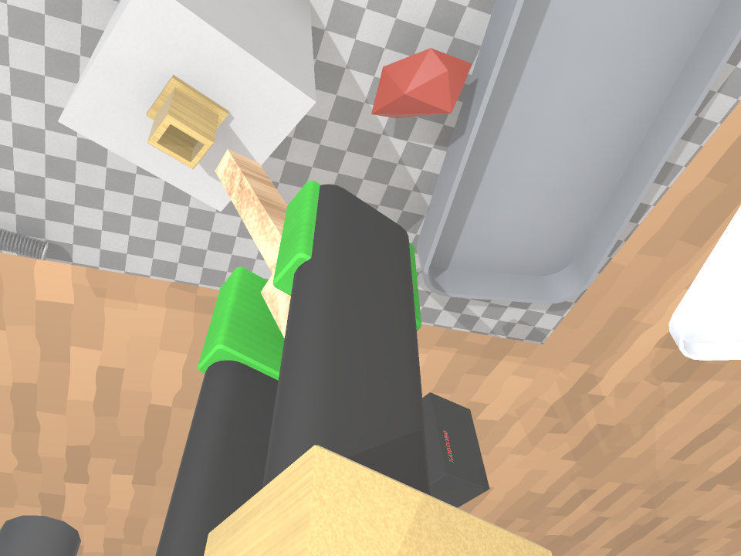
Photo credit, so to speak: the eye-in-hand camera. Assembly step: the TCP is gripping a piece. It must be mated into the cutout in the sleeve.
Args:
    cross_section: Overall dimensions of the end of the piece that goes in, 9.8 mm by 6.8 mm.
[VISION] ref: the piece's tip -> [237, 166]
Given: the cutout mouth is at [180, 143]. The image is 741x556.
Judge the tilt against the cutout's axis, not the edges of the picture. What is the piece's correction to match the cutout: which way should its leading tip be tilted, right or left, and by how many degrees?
Right, 18 degrees

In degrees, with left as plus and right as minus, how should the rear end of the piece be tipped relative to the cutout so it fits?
+18°

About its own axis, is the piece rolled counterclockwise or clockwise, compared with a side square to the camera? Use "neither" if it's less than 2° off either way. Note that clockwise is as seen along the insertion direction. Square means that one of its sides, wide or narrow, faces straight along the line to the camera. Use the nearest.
Counterclockwise

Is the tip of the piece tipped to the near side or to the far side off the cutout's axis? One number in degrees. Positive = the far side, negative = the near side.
+9

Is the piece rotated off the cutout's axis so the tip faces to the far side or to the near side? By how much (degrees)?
Far side, 9°

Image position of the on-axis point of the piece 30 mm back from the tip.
[275, 228]

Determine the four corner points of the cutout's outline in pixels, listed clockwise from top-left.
[170, 123], [204, 144], [190, 162], [156, 142]

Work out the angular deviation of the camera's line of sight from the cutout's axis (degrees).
33°

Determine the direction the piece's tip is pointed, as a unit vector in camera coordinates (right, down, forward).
[-0.43, -0.59, 0.68]

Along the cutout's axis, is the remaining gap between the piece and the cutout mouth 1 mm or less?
No

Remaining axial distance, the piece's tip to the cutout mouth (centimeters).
1.1 cm

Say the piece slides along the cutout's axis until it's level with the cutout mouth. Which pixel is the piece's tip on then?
[239, 144]
